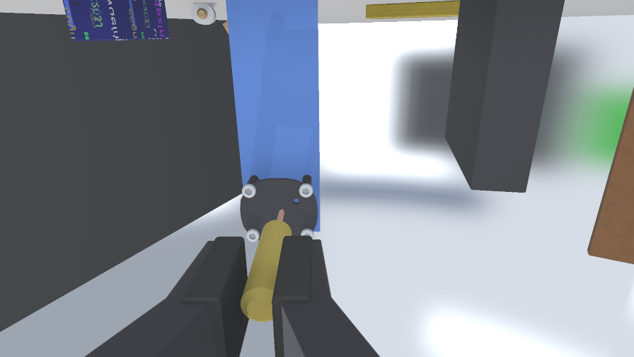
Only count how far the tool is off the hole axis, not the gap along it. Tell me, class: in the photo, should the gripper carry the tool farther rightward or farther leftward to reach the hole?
It should carry it farther rightward.

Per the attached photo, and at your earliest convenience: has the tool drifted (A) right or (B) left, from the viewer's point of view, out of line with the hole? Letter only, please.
B

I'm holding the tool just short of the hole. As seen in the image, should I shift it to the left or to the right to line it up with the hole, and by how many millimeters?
To the right, 5.7 mm

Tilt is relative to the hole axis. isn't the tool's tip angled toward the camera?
no

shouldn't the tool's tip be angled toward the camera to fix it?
yes

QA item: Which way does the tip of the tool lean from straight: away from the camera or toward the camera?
The tip leans 3° away from the camera.

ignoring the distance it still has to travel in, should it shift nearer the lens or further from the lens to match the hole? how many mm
further from the lens, 7.0 mm

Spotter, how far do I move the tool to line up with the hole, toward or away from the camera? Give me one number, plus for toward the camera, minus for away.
-7.0 mm
